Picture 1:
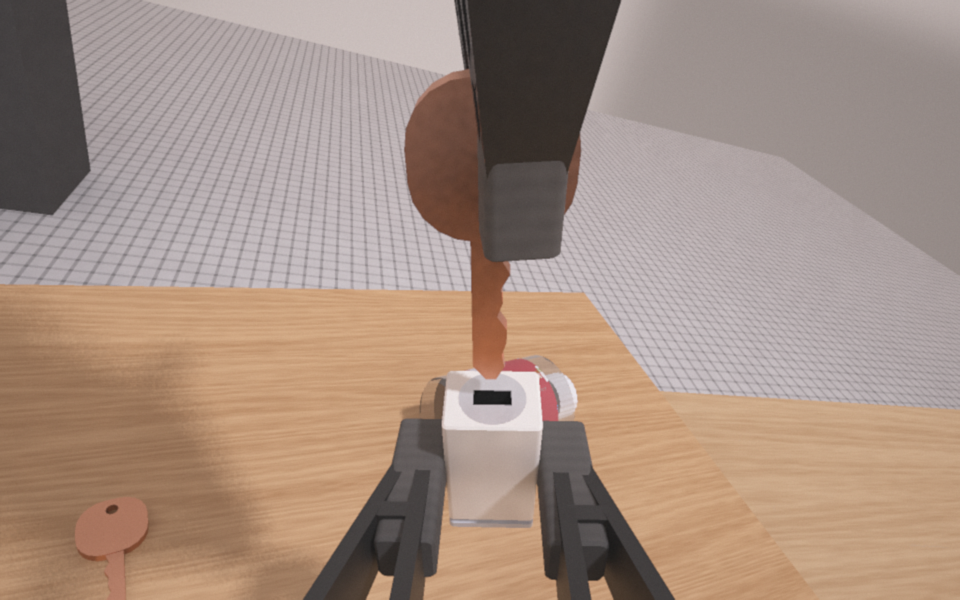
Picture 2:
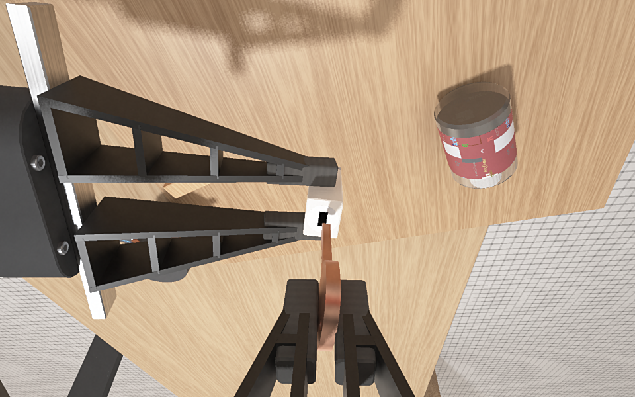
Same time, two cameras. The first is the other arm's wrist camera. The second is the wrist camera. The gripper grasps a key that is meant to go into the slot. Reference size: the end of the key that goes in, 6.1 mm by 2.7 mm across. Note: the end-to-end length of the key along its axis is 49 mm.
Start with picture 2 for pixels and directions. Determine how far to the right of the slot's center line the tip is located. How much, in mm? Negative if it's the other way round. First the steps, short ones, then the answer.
Tip at [325, 225], slot at [322, 219]
Gap along the axis ≈ 4.8 mm
Pushed straight in, it lands at [325, 218]
Its miss has a component of 3.1 px to the right
Scale that way ≈ 2.62 px/mm
Offset = 3.1 / 2.62 = 1.2 mm
Answer: 1.2

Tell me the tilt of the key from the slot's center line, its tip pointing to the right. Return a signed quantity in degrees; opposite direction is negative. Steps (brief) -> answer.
Tip at [325, 225]
30 mm back along its center line: [326, 282]
If it were straight, that would be at [324, 282]
The difference has a component of 2.2 px to the right
At about 3.38 px/mm, that's 2.2 / 3.38 = 0.7 mm
Its tail end leans asin(0.7 / 30) = 1° that way, so its tip points to the left
Answer: -1

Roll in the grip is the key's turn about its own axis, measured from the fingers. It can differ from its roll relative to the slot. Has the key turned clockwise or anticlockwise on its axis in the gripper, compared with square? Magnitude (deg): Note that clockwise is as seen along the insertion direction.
7° clockwise

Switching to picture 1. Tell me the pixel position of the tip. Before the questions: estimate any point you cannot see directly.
[490, 373]

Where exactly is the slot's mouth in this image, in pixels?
[492, 397]

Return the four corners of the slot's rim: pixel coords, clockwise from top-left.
[473, 390], [511, 390], [511, 405], [472, 404]

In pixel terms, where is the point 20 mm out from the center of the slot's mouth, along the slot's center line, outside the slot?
[493, 309]

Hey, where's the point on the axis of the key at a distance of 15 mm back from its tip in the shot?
[491, 304]

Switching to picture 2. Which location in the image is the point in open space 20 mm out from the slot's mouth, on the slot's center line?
[321, 251]

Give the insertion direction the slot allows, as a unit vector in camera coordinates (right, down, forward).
[0.03, -0.49, 0.87]

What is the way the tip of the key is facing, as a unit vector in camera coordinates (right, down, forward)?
[0.01, -0.50, 0.87]

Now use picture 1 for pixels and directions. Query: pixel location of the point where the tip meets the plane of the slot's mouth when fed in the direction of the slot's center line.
[490, 392]
